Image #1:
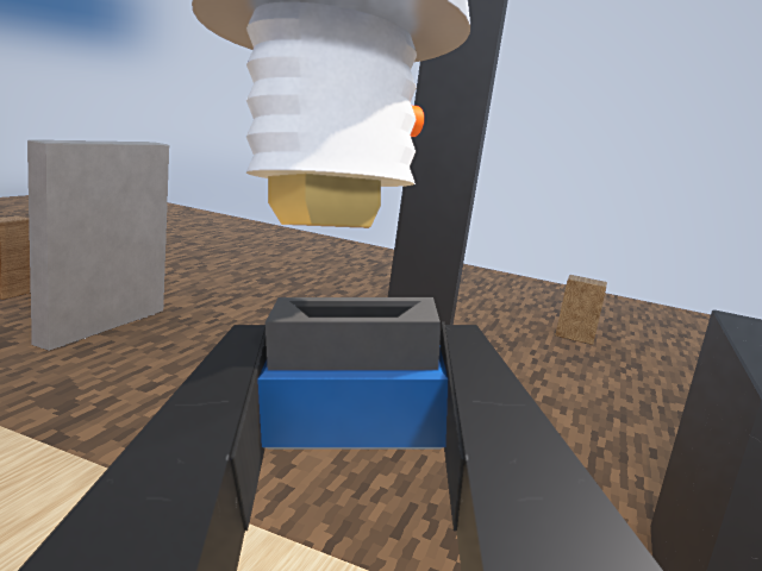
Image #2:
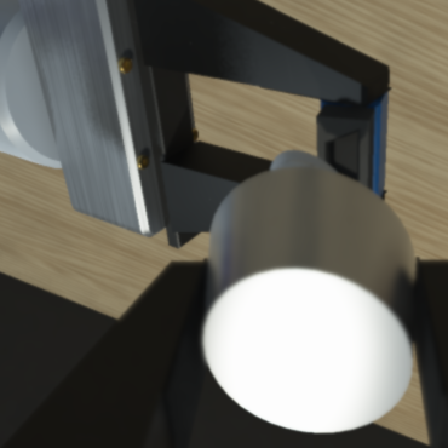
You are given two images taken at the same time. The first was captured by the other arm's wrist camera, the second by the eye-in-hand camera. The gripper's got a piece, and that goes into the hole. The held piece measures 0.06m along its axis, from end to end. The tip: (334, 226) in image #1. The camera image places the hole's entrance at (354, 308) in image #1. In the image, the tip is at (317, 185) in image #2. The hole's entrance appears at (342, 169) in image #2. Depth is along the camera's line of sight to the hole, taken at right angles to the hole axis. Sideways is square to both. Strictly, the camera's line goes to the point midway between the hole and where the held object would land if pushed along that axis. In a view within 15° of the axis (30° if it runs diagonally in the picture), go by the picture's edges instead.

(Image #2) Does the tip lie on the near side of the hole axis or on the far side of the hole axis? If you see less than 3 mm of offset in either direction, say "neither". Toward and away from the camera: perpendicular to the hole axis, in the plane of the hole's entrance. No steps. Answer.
neither
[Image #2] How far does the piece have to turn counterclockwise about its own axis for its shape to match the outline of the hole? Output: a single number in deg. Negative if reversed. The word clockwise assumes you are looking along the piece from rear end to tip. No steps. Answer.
-31.5
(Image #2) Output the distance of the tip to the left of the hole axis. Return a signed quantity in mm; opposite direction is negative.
3.9
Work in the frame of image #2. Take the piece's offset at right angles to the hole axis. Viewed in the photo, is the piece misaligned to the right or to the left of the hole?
Left
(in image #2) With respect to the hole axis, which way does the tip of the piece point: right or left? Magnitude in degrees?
Left, 12.4 deg
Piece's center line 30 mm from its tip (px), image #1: (336, 45)
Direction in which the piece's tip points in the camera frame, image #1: [-0.02, 1.00, 0.05]
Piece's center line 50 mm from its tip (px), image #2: (311, 319)
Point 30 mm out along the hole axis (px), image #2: (314, 226)
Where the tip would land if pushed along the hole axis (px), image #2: (332, 158)
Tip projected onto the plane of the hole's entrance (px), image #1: (336, 313)
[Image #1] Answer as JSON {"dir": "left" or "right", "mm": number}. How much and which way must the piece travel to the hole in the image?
{"dir": "right", "mm": 3.2}
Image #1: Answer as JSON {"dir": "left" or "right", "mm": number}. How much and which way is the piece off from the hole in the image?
{"dir": "left", "mm": 3.2}
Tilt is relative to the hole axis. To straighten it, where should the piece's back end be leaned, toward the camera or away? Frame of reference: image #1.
It should be leaned toward the camera.
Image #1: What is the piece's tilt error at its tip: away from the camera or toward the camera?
The tip is off by 13.2° toward the camera.
